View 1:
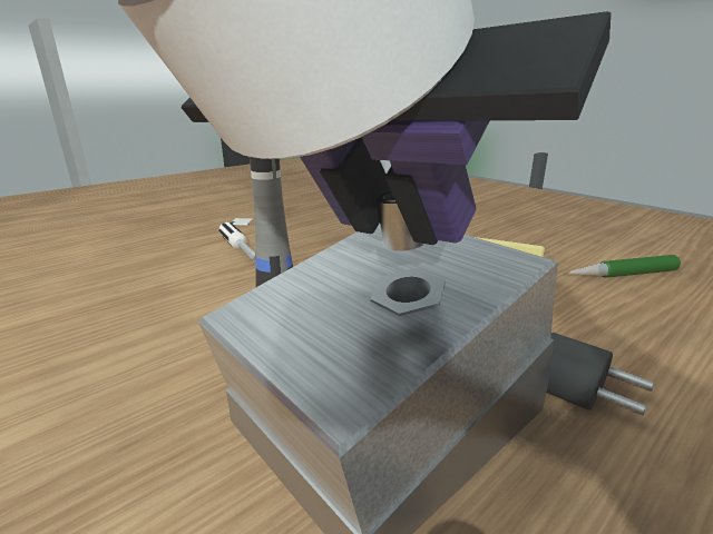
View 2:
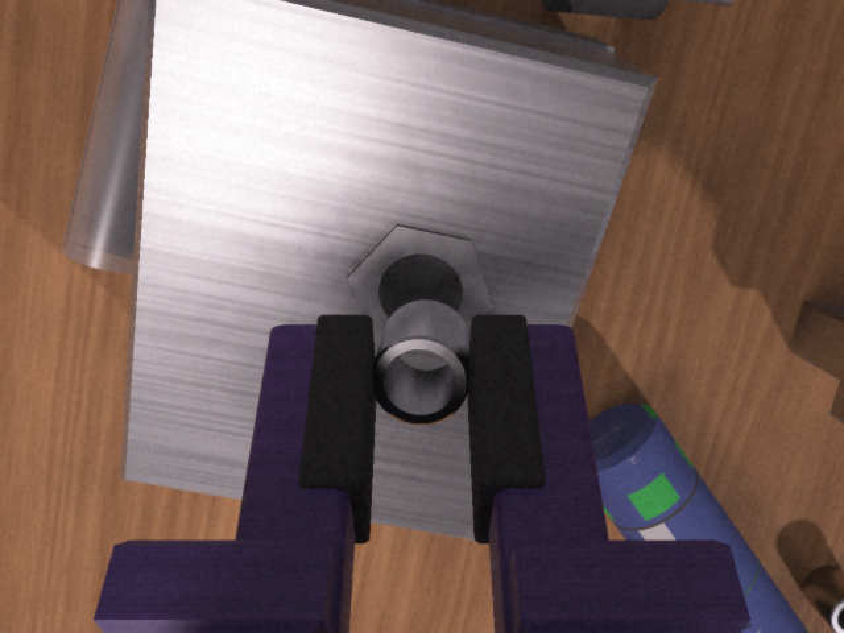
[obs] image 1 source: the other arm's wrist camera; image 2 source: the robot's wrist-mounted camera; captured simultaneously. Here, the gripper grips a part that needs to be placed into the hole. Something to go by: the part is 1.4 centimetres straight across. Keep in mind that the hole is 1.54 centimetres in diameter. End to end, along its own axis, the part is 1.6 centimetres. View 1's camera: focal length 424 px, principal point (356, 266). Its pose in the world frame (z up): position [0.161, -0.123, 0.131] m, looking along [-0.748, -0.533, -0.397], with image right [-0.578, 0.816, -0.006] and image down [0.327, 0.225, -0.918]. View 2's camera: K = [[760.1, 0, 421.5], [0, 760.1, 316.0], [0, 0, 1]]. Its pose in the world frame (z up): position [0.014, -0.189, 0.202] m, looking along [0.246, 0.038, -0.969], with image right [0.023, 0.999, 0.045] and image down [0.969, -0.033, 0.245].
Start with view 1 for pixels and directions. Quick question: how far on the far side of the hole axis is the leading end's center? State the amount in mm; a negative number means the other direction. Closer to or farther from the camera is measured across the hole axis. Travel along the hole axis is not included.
-1
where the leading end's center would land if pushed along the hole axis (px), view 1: (410, 289)
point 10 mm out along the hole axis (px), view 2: (420, 317)
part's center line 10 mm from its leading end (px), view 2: (422, 366)
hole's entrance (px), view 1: (408, 289)
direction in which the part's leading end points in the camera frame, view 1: [0.16, 0.90, 0.41]
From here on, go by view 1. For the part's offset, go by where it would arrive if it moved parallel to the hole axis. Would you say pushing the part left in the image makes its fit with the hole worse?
No
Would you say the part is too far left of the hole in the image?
No
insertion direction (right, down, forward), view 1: [0.16, 0.84, 0.51]
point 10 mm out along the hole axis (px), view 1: (405, 264)
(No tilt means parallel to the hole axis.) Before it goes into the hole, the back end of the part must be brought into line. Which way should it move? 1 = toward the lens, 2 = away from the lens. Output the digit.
1
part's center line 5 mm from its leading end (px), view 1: (403, 227)
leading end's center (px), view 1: (404, 242)
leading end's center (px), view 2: (426, 341)
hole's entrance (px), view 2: (420, 293)
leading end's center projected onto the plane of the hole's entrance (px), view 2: (425, 293)
